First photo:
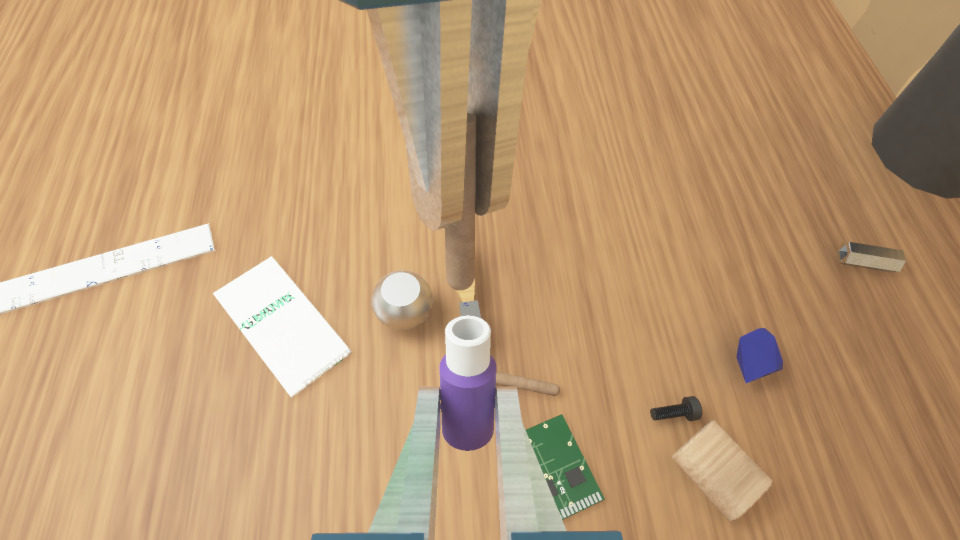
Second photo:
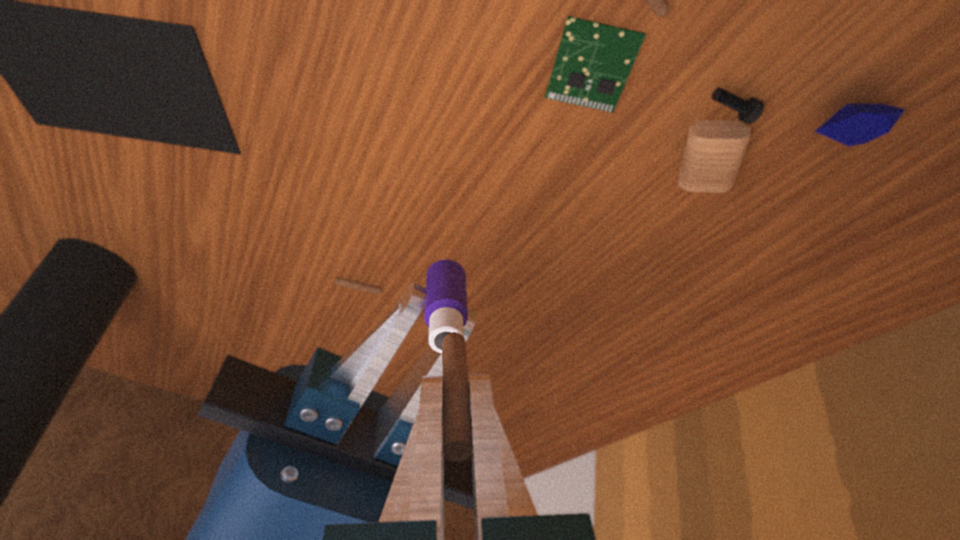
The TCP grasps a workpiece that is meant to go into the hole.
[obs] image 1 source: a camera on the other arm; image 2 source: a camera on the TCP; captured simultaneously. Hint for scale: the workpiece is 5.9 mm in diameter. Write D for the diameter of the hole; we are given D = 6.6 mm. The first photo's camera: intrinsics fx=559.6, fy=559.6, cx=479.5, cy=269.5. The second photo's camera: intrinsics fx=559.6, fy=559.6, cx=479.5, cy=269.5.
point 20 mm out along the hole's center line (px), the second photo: (446, 396)

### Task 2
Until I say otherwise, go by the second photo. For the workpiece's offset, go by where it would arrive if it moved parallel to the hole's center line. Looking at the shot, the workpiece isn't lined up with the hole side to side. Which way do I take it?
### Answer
Left

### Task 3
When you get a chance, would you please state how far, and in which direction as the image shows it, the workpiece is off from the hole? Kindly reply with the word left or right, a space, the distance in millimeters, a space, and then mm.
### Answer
right 1.9 mm
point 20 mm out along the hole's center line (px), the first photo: (468, 247)
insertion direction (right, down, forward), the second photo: [-0.05, -0.54, 0.84]

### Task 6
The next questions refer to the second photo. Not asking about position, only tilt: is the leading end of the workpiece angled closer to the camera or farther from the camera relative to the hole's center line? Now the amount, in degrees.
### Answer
farther, 1 degree
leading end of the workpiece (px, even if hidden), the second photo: (453, 336)
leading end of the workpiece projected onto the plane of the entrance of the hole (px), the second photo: (453, 322)
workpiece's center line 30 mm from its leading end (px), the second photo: (457, 427)

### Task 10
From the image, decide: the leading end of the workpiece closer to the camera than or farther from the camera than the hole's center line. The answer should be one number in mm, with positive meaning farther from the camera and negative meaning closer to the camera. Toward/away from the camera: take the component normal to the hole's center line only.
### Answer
-6.3

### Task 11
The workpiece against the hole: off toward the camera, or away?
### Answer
toward the camera
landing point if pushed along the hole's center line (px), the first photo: (460, 309)
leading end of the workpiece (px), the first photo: (460, 287)
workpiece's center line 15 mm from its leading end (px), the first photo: (459, 224)
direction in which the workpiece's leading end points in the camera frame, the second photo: [-0.06, -0.52, 0.85]
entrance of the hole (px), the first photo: (468, 329)
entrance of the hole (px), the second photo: (446, 341)
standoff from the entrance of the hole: 5.8 mm

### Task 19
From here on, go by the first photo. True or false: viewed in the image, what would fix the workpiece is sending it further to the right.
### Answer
True

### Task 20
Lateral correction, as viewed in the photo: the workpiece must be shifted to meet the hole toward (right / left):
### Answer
Right
